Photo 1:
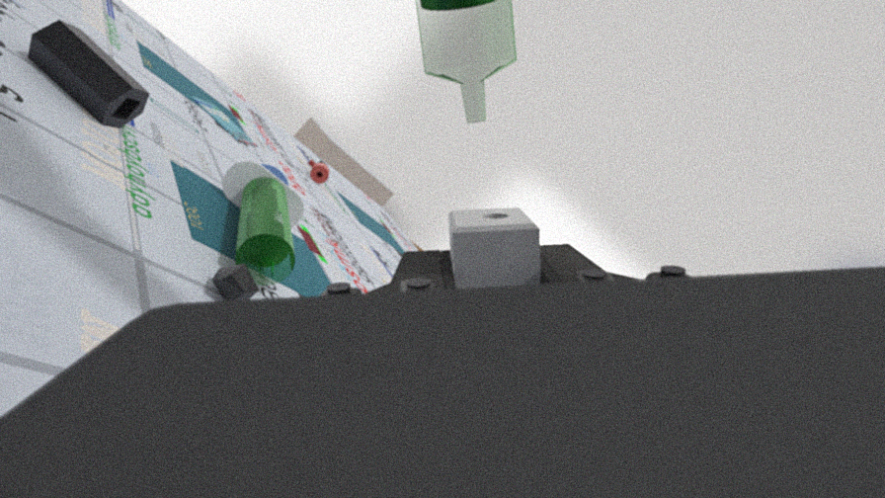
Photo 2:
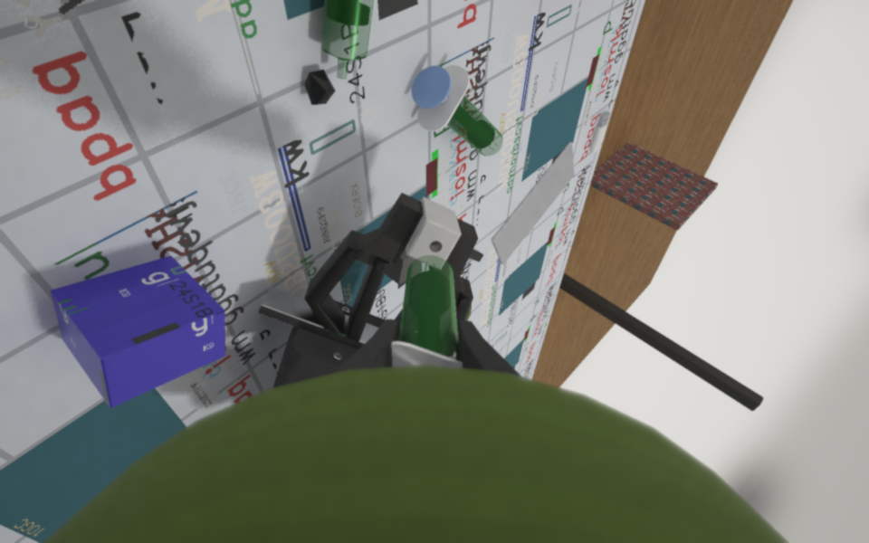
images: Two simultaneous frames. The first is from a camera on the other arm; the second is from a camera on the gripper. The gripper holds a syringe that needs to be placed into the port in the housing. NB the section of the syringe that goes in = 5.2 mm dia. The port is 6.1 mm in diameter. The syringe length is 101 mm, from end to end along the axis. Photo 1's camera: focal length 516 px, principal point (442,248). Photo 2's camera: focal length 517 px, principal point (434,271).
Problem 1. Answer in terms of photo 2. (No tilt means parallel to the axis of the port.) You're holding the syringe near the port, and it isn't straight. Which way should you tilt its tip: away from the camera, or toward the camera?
toward

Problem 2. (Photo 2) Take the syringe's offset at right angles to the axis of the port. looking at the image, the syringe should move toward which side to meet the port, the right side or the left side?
the right side

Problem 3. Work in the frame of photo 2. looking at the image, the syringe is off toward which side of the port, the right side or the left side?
the left side

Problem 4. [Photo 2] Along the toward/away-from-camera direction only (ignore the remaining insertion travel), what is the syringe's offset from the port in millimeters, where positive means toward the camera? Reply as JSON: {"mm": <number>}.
{"mm": 1}

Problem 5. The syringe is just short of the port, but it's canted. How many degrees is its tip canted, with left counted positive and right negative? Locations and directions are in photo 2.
-3.6°
